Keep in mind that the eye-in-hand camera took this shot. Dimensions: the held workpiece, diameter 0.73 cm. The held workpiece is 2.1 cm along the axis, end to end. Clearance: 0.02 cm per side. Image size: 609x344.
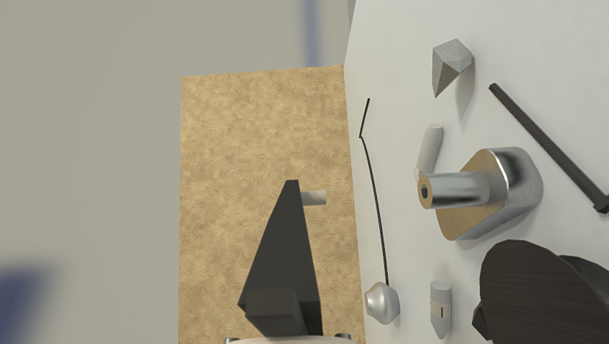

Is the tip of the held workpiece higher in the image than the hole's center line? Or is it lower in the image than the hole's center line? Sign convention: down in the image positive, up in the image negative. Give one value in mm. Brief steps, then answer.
Tip at [325, 197], hole at [424, 191]
Gap along the axis ≈ 48.9 mm
Pushed straight in, it lands at [424, 191]
Its miss has a component of 0.1 px up in the image
Scale that way ≈ 2.02 px/mm
Offset = 0.1 / 2.02 = 0.0 mm
Final answer: 0.0

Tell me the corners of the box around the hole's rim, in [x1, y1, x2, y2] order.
[421, 184, 427, 199]

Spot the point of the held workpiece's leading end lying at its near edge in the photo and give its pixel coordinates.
[326, 197]

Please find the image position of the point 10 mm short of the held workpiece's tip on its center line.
[306, 198]

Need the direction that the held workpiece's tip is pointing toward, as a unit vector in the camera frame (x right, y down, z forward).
[1.00, -0.06, -0.03]

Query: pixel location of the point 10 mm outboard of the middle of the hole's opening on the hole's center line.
[404, 192]

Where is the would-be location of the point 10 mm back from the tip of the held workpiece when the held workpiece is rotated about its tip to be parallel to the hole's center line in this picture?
[306, 198]
